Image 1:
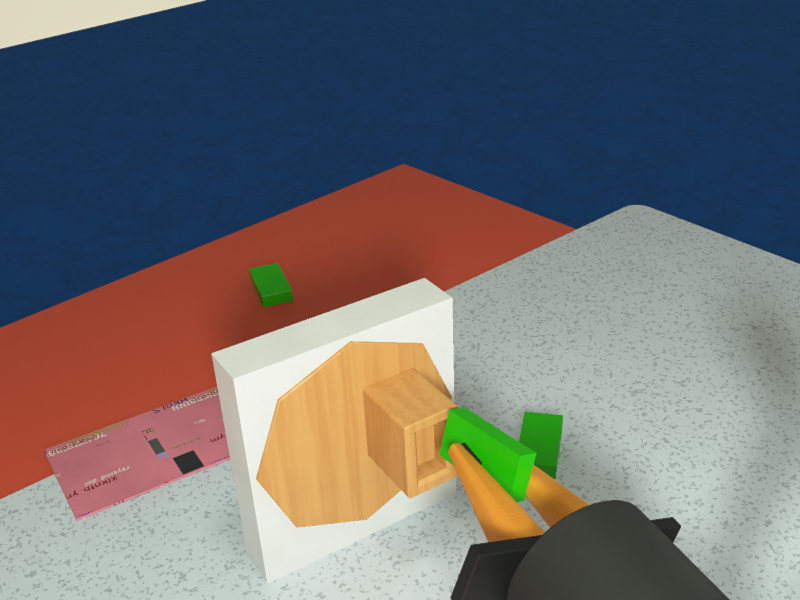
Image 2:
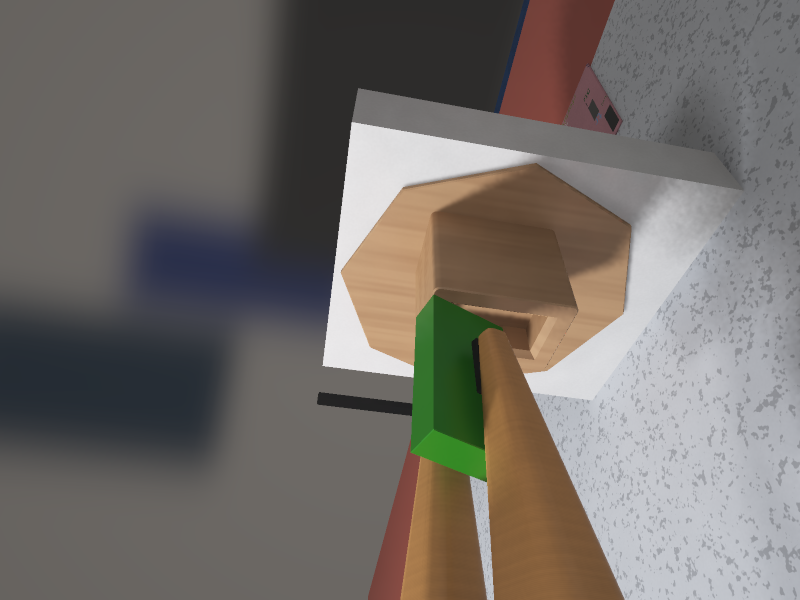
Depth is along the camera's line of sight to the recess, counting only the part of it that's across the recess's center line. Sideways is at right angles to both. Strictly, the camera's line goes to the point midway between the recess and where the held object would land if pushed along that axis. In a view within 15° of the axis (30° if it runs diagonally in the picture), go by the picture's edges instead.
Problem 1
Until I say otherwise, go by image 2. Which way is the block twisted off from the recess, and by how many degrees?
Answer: Clockwise, 19°
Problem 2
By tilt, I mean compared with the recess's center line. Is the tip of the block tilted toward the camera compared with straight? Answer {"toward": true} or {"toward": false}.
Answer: {"toward": false}
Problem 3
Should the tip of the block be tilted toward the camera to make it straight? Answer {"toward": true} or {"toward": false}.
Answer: {"toward": true}
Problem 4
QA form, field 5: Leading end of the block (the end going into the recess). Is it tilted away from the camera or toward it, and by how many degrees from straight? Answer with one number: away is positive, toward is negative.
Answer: 6°
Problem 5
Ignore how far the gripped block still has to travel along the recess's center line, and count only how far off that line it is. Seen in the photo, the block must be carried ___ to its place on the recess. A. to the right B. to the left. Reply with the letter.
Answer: A
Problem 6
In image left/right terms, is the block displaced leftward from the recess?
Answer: Yes
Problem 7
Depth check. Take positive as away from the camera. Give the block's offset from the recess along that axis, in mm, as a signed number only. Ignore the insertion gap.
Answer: -10.0
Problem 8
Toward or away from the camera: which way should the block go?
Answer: Away from the camera
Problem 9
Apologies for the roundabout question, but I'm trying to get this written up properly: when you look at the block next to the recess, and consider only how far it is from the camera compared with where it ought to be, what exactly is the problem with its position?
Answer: It's too close to the camera
